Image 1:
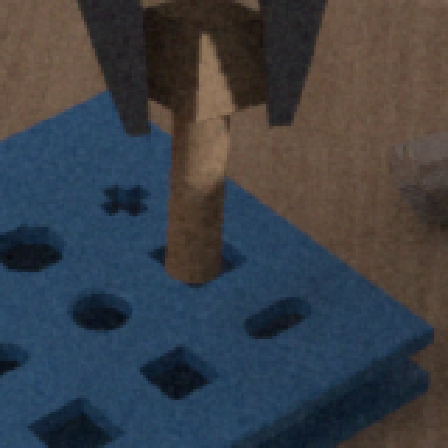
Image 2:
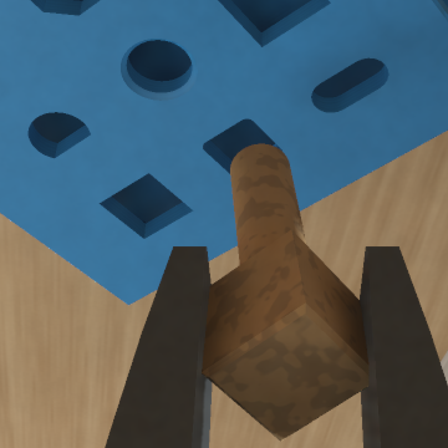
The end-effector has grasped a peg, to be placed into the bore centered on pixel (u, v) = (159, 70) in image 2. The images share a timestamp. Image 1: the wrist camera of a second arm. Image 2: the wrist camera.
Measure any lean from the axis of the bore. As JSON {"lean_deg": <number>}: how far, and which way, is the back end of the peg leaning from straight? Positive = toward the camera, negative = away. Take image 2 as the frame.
{"lean_deg": 12}
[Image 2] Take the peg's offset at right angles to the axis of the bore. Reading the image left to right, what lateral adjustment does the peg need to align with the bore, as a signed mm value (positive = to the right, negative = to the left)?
-12.0 mm
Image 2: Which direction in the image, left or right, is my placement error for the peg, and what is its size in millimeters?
Right, 12.0 mm
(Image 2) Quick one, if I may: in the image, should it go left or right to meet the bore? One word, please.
left
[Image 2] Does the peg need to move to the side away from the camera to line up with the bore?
No
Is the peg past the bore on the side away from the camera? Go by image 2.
Yes
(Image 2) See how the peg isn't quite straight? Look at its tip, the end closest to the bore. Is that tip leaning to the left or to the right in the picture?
Left
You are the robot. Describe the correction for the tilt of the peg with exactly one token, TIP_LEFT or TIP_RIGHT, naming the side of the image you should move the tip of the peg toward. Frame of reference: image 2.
TIP_RIGHT
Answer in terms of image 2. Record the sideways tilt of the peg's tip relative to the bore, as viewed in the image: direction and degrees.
Left, 3°
